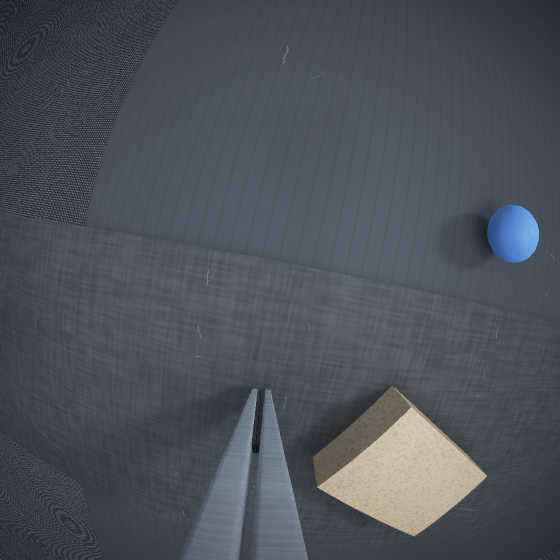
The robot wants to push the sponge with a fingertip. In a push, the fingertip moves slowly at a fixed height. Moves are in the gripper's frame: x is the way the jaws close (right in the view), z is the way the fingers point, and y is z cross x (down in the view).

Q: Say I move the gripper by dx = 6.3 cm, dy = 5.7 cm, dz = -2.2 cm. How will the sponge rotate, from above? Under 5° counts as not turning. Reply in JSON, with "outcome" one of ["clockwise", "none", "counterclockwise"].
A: {"outcome": "counterclockwise"}
